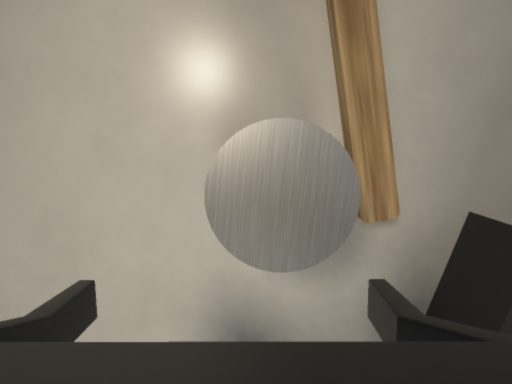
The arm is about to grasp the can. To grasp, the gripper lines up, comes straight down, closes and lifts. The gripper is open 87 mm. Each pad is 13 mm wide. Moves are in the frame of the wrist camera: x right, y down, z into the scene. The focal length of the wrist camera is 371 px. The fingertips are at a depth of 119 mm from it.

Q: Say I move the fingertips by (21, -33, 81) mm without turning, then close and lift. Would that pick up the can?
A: Yes.

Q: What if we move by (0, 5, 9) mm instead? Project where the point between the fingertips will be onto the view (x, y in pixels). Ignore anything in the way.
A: (233, 306)

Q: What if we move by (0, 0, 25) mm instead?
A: (236, 280)

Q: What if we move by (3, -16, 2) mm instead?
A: (241, 247)

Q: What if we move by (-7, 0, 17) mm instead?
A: (216, 285)

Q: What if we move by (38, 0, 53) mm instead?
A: (320, 265)

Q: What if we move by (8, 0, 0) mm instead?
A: (256, 299)

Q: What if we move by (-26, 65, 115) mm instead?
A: (201, 349)
